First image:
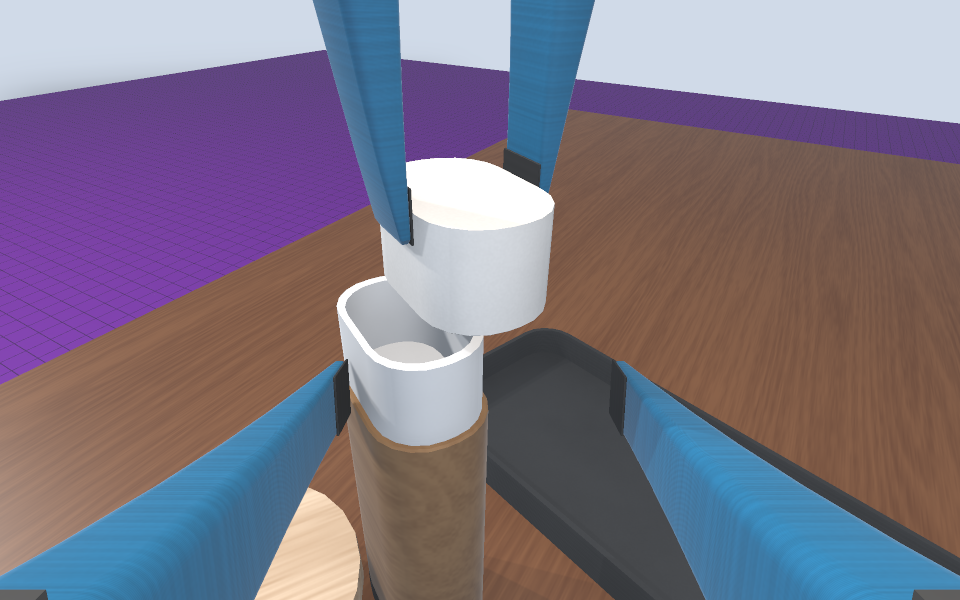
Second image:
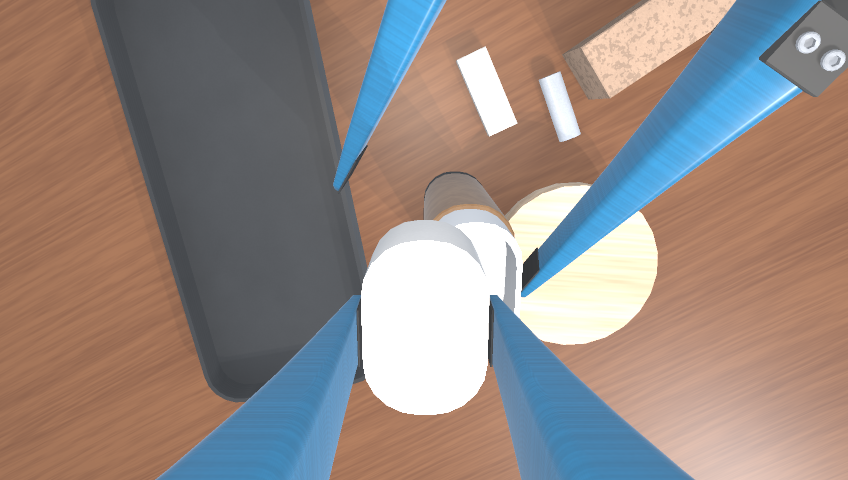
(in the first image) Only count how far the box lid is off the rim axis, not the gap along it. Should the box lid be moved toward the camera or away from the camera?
toward the camera

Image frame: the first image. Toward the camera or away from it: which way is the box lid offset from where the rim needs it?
Away

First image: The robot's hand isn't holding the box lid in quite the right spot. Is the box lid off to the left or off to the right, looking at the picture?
It's off to the right.

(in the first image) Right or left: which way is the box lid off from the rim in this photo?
It's off to the right.
